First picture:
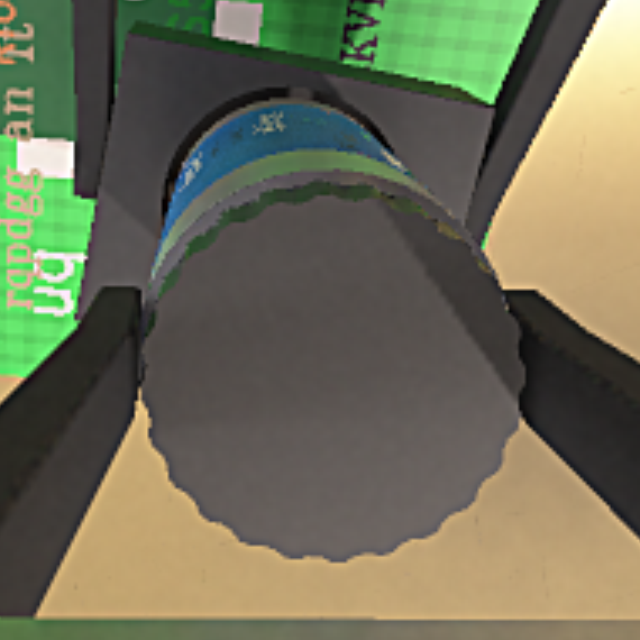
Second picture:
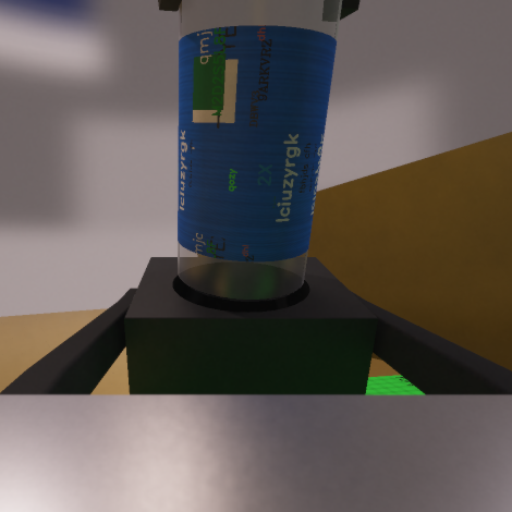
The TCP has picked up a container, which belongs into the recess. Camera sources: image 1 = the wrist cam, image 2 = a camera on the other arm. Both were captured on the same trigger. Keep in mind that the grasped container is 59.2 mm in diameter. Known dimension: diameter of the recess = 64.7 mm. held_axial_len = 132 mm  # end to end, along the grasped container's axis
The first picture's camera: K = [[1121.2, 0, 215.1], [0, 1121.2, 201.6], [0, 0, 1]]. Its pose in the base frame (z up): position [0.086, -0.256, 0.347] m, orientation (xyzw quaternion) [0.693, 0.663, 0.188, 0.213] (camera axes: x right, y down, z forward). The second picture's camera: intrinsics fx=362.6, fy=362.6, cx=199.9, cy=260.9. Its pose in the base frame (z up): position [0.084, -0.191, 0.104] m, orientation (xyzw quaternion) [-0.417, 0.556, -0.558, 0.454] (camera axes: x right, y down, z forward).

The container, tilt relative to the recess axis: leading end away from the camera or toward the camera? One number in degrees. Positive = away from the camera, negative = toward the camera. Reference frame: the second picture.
+2.0
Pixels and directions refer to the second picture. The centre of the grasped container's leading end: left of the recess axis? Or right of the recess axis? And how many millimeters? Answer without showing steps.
0.2 mm left
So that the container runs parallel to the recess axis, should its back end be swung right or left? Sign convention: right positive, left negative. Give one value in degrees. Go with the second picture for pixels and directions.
-1.8
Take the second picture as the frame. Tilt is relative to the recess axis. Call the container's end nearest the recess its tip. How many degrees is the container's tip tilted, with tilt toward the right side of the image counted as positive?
-1.8°
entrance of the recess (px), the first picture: (284, 208)
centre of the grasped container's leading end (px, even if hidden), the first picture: (286, 211)
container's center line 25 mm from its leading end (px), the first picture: (291, 231)
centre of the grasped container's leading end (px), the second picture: (239, 275)
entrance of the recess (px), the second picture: (239, 282)
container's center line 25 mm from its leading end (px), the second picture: (243, 224)
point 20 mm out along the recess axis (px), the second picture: (241, 242)
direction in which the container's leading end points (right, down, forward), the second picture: [-0.03, 0.94, 0.34]
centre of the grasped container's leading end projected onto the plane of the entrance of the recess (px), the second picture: (239, 282)
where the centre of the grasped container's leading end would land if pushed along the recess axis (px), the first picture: (285, 207)
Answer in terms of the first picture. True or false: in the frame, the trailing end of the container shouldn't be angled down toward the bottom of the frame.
False
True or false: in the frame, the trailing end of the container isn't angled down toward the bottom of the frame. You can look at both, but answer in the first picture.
True
